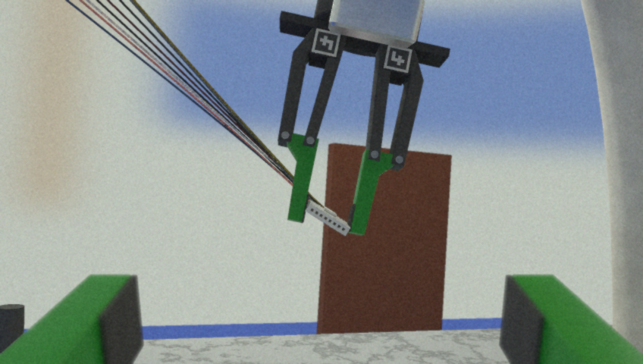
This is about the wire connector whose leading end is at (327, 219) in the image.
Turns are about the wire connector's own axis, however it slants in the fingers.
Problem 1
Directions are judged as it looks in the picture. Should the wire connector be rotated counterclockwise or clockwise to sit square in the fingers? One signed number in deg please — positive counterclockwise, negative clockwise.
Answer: 19.9
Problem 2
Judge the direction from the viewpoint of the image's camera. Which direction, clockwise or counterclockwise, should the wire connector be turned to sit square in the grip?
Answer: Counterclockwise
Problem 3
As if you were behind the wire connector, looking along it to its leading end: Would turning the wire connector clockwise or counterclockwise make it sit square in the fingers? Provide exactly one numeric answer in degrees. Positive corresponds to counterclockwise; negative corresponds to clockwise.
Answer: -19.9
